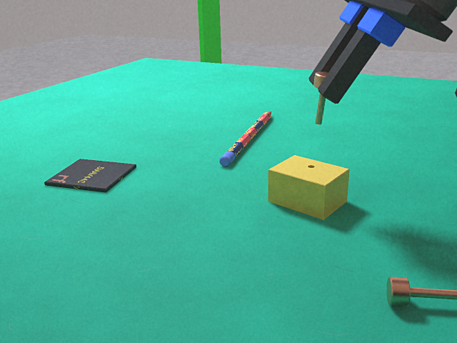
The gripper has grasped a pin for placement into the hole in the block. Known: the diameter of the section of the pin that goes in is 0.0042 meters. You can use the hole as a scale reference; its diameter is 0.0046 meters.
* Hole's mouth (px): (311,166)
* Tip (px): (318,123)
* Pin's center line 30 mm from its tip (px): (325,76)
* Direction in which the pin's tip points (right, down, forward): [-0.07, 0.91, 0.42]
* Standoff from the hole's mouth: 30 mm
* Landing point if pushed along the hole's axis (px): (316,167)

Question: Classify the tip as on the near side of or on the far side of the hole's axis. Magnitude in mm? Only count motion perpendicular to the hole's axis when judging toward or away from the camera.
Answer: 0 mm

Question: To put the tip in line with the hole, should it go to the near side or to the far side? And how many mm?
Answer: 0 mm

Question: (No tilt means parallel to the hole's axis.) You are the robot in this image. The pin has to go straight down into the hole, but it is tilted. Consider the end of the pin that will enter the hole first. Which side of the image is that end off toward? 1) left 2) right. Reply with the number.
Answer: 1

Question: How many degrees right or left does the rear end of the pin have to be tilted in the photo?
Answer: 6° left.
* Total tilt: 6°
